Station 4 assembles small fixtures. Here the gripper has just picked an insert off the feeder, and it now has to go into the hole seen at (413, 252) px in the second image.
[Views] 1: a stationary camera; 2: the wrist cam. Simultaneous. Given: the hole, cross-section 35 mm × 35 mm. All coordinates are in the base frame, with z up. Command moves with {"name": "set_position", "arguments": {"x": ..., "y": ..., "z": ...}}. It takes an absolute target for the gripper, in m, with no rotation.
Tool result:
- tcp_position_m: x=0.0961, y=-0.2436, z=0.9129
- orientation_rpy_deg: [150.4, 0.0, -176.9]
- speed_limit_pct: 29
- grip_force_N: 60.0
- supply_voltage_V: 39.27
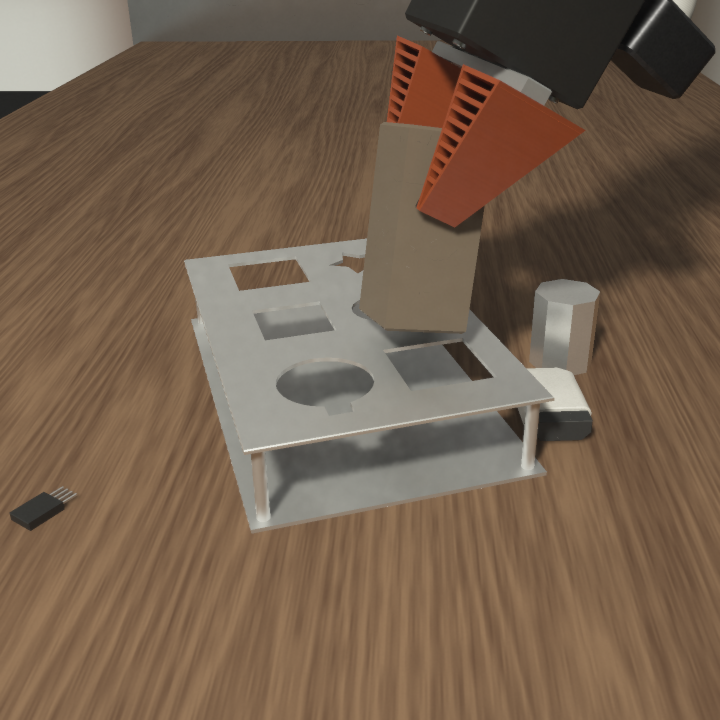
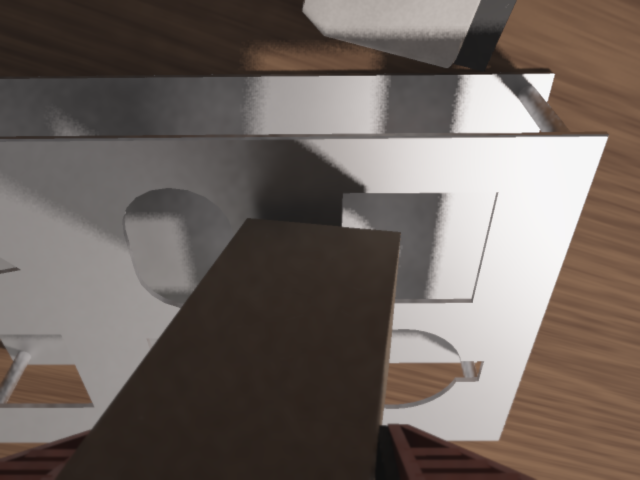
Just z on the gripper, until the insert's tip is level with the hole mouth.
{"name": "set_position", "arguments": {"x": 0.0961, "y": -0.2436, "z": 0.9048}}
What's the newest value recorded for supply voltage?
39.27 V
